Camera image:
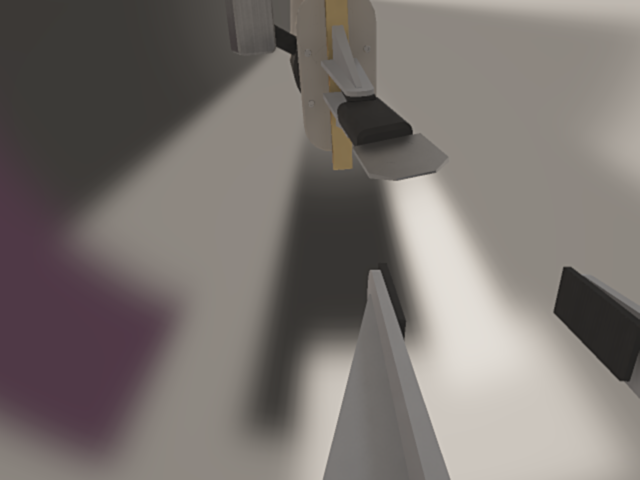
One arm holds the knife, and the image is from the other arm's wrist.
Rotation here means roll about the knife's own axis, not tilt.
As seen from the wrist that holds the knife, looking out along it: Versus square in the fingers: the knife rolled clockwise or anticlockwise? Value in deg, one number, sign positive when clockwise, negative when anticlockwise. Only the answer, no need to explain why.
6.1

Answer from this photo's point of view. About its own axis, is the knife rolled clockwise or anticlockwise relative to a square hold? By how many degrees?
6.1° anticlockwise

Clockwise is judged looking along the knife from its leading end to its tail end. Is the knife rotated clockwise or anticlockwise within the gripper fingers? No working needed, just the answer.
Anticlockwise
